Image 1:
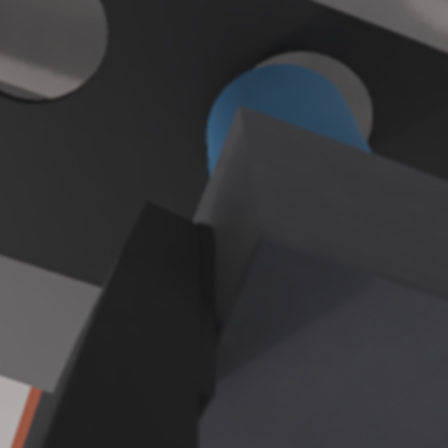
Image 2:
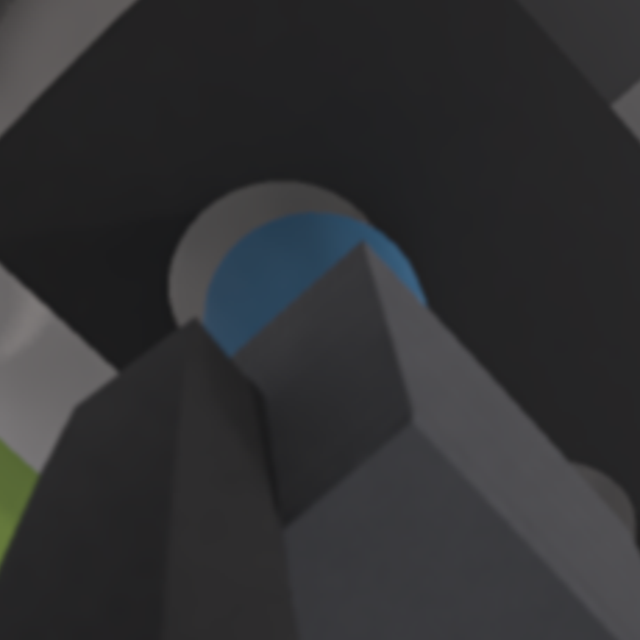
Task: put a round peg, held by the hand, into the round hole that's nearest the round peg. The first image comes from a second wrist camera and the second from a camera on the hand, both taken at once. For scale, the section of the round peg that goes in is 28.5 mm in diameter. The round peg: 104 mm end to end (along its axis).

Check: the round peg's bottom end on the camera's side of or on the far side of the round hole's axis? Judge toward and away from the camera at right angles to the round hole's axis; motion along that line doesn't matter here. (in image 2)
Far side
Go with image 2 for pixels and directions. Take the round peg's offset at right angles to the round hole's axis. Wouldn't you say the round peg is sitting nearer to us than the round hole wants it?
No
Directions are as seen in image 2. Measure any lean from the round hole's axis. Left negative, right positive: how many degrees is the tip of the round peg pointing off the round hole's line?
2°
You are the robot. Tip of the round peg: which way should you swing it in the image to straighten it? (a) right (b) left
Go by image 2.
b
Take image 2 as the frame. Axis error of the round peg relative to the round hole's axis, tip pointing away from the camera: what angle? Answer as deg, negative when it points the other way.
1
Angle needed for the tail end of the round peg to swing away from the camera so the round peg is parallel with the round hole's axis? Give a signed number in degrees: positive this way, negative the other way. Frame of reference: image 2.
1
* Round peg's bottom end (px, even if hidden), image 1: [279, 131]
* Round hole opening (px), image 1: [300, 123]
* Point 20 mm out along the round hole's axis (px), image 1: [307, 159]
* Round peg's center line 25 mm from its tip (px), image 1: [292, 177]
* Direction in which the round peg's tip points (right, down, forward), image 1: [-0.03, -0.46, 0.89]
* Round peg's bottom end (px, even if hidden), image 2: [312, 313]
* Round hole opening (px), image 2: [280, 289]
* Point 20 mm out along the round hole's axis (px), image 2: [291, 340]
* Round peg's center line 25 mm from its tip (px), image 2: [323, 380]
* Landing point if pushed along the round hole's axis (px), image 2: [309, 302]
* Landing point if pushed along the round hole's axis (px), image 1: [278, 123]
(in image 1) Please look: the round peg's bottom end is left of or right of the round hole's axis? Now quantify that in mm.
4 mm left
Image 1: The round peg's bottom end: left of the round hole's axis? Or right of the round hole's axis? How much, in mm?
4 mm left
